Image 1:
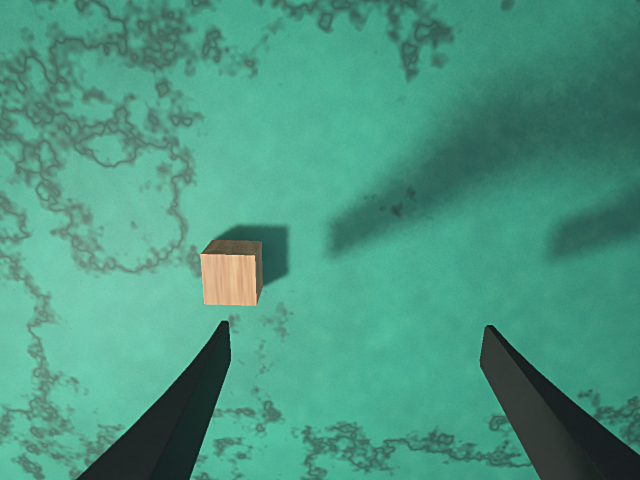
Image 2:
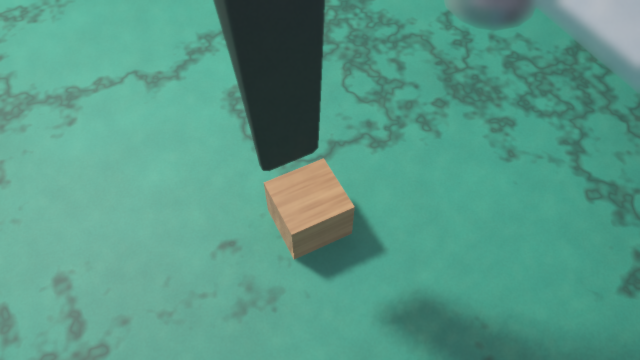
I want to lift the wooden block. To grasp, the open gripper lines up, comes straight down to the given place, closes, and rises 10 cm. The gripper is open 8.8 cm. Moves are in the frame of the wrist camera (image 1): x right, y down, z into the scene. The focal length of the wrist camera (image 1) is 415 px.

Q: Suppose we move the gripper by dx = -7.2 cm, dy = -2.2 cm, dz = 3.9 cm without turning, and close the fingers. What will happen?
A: It's held firmly, and lifts cleanly.

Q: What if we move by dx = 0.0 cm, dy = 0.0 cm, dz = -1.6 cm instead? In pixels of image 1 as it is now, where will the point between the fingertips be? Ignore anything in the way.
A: [359, 354]

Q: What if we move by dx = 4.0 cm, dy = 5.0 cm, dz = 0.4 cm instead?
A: [465, 479]
